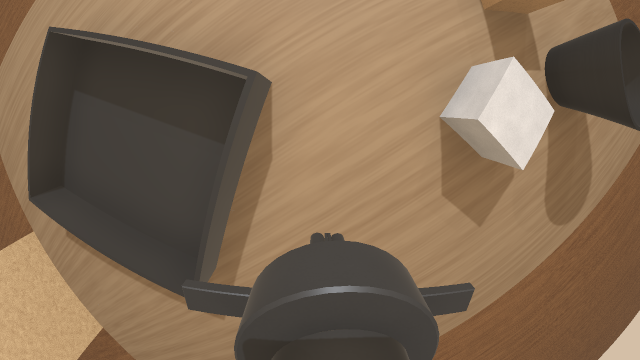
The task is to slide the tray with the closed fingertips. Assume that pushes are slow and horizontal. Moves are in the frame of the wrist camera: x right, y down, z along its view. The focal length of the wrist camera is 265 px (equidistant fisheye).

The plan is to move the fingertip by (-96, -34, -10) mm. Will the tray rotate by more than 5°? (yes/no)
no

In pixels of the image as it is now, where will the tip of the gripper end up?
(173, 183)

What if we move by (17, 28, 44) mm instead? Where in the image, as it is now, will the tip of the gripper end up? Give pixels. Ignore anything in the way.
(346, 261)
